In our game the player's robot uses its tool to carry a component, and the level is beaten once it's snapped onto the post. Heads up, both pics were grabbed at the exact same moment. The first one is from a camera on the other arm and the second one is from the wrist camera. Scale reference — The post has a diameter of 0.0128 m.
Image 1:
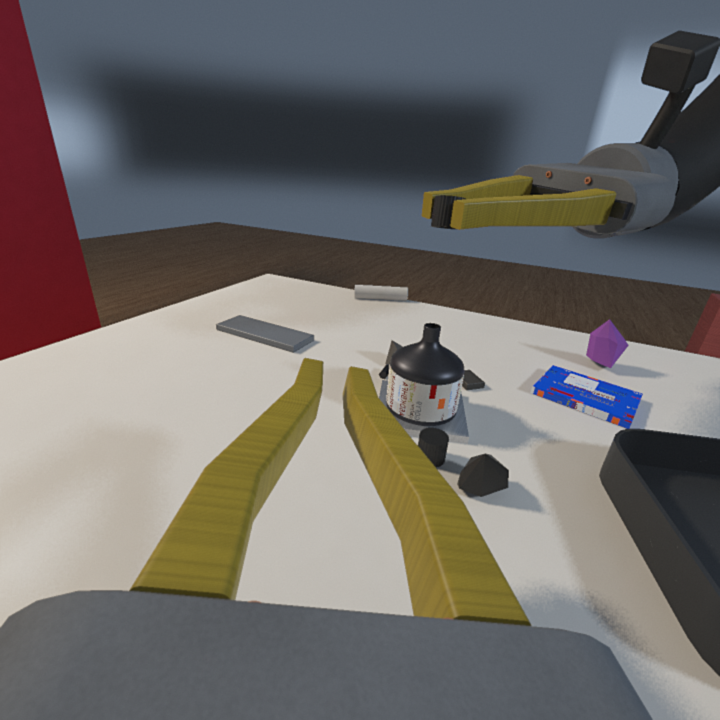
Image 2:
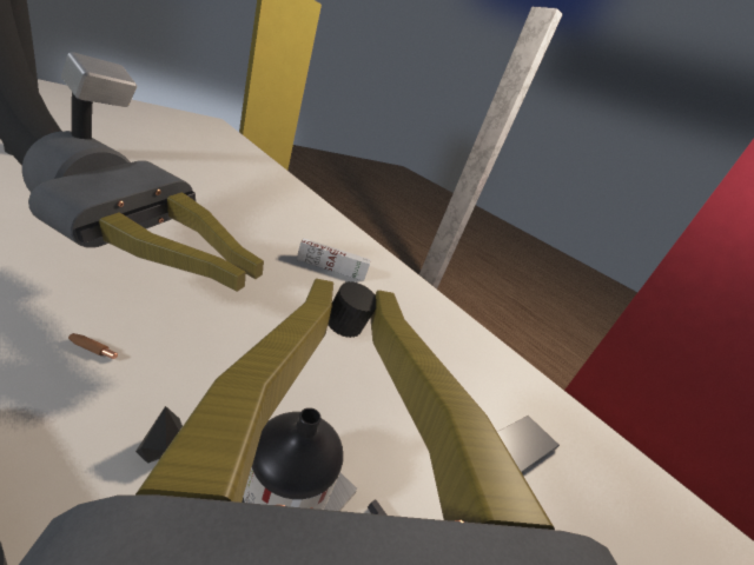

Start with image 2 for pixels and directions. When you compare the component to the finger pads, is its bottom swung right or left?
left
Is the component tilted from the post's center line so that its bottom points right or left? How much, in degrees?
9 degrees left
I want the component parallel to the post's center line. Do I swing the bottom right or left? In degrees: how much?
9 degrees right
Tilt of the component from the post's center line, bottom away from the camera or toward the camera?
away
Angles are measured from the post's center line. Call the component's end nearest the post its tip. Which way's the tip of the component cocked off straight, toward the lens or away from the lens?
Away
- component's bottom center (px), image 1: (445, 227)
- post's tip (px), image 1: (432, 325)
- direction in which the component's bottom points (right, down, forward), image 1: [-0.11, 0.96, 0.27]
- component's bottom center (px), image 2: (344, 322)
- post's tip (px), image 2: (310, 416)
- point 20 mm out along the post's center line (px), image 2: (318, 391)
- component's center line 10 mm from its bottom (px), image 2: (352, 308)
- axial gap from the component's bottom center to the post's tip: 69.4 mm
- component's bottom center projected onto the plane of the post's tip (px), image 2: (312, 416)
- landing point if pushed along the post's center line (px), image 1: (431, 325)
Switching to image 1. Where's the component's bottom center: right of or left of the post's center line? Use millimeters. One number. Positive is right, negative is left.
-0.7
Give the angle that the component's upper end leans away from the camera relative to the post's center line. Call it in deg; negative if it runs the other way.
11
